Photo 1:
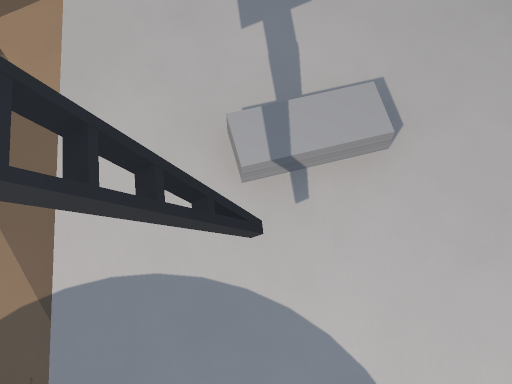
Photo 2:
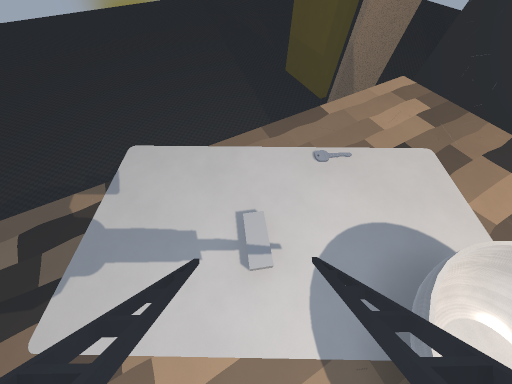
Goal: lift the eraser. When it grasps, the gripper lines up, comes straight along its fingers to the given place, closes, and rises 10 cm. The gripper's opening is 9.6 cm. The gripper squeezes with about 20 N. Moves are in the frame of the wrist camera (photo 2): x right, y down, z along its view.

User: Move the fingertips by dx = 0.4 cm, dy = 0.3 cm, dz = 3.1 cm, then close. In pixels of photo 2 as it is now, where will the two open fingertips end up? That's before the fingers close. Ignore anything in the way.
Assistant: [212, 252] and [306, 251]

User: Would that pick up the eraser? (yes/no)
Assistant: yes

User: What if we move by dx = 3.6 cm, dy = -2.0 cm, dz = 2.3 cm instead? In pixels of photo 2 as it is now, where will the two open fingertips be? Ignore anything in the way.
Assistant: [243, 231] and [341, 230]

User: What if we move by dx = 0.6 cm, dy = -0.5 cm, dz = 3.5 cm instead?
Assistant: [215, 243] and [307, 242]

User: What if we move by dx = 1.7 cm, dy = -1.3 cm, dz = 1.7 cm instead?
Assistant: [222, 240] and [324, 238]

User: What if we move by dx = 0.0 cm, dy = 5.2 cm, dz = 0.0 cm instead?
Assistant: [199, 322] and [311, 320]

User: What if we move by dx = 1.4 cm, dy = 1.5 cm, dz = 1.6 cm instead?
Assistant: [219, 270] and [321, 269]

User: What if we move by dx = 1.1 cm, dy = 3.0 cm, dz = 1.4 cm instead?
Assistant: [216, 287] and [319, 285]

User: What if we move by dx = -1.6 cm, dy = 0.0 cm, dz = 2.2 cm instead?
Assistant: [190, 252] and [288, 251]
